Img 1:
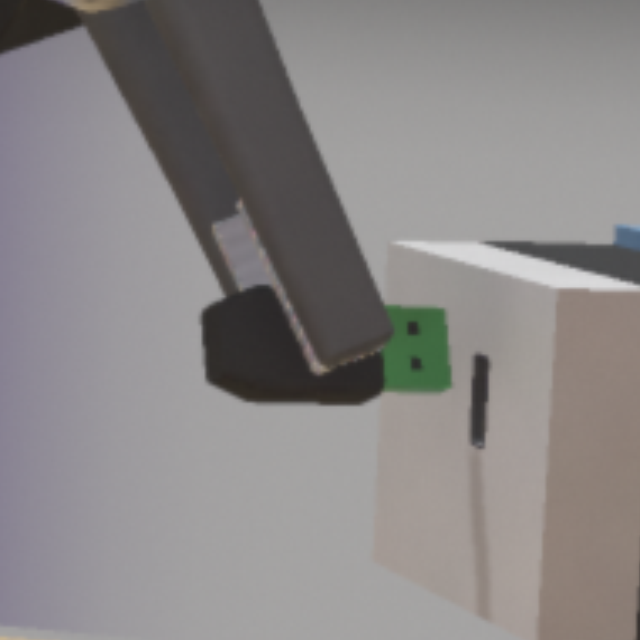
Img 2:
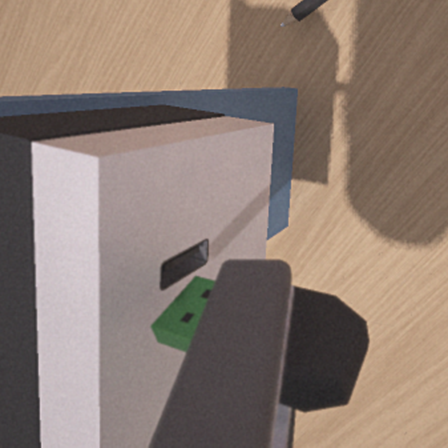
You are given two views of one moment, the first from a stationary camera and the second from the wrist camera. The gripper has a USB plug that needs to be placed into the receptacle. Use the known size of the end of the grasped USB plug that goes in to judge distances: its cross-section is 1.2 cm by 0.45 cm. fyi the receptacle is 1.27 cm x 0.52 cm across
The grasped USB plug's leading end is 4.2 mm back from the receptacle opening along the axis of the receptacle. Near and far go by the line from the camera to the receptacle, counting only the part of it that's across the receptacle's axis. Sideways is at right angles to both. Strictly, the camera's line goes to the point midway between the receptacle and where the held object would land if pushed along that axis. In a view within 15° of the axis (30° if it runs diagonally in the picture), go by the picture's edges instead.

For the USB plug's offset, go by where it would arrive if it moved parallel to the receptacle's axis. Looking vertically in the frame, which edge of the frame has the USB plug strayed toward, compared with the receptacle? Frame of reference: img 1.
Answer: The top edge
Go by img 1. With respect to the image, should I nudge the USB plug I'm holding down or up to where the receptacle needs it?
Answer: down
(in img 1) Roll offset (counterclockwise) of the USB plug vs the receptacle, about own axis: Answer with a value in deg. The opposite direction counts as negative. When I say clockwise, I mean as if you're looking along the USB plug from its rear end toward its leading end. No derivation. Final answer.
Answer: 20
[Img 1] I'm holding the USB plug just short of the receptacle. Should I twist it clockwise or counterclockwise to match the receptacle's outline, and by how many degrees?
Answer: Clockwise, 20 degrees.
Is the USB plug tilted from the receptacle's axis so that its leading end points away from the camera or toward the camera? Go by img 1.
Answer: away
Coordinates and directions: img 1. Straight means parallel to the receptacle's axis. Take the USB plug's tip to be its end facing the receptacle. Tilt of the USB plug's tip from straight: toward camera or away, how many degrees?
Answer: Away, 5°
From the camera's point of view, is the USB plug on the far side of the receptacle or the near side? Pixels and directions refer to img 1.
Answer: The far side
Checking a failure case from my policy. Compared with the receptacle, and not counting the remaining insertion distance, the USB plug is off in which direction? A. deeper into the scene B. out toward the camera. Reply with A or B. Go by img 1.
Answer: A
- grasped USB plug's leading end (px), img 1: [442, 351]
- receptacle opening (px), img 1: [479, 401]
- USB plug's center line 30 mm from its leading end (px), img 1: [252, 344]
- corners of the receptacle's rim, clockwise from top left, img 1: [475, 355], [488, 359], [483, 446], [470, 441]
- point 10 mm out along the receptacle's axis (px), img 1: [415, 400]
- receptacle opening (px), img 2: [186, 263]
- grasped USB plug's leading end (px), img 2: [177, 307]
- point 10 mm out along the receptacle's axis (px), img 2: [226, 276]
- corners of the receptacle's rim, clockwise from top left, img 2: [162, 264], [207, 239], [206, 262], [161, 289]
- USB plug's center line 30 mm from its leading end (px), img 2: [320, 349]
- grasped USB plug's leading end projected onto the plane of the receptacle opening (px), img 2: [160, 300]
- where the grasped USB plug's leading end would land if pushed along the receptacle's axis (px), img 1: [469, 351]
